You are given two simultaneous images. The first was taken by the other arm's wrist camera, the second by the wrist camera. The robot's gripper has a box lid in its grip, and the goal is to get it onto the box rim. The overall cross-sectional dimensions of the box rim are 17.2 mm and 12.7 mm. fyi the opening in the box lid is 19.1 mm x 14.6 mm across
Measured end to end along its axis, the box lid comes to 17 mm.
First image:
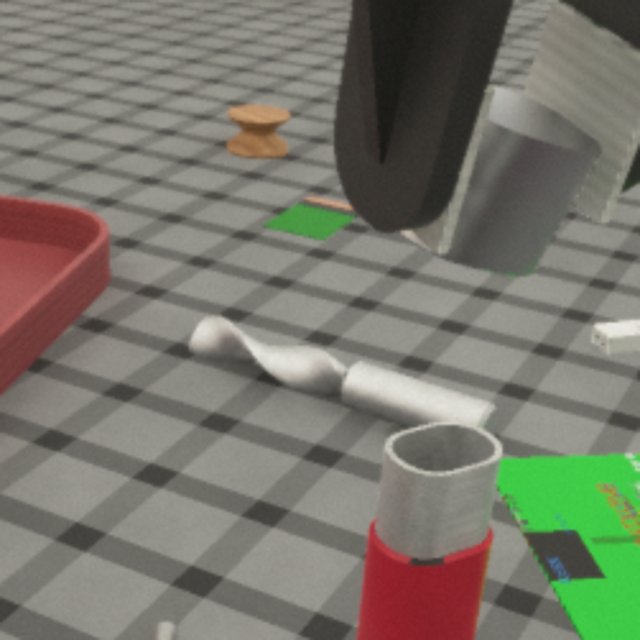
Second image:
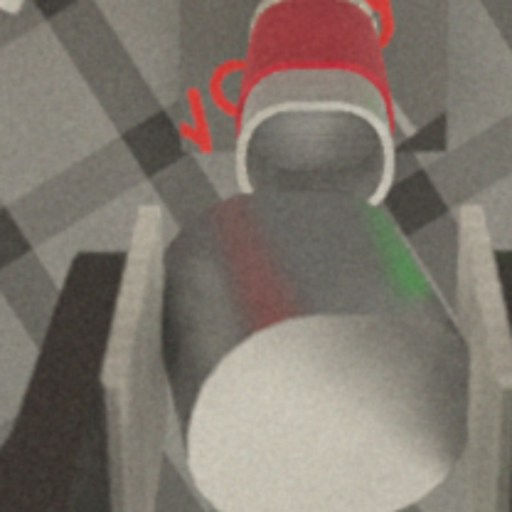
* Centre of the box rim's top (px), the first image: (443, 447)
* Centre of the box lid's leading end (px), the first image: (456, 237)
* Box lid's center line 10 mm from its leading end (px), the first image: (493, 165)
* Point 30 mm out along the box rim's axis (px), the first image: (473, 247)
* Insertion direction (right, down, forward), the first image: [-0.04, 0.85, 0.53]
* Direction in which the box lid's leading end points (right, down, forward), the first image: [-0.36, 0.77, 0.53]
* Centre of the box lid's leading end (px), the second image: (281, 283)
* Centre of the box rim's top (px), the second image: (315, 160)
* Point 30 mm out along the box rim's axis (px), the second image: (316, 275)
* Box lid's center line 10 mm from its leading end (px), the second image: (313, 359)
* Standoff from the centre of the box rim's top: 32 mm
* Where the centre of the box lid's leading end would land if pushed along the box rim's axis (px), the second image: (288, 160)
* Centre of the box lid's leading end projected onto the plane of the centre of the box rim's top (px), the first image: (426, 451)
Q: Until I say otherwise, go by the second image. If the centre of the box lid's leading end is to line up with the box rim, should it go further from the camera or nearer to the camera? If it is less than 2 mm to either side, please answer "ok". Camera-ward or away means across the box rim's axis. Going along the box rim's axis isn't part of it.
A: ok
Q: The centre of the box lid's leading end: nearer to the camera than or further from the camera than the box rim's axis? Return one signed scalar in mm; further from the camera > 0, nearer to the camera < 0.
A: 0
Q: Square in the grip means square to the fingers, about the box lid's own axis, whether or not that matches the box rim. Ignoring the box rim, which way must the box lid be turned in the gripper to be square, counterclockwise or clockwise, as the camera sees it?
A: It must be turned counterclockwise in the gripper.
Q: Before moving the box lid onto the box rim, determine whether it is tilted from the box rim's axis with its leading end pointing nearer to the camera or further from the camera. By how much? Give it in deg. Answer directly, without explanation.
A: 11 degrees nearer
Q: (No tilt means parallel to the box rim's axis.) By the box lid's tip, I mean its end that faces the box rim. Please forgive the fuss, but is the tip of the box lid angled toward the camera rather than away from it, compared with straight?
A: Yes
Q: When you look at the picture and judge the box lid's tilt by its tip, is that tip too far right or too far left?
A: The tip is too far left.
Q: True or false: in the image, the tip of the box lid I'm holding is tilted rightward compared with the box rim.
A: False
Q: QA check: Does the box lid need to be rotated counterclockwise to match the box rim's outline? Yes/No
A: Yes
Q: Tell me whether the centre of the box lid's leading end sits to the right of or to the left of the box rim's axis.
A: Left
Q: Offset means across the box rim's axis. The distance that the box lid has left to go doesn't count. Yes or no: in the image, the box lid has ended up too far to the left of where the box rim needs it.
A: Yes
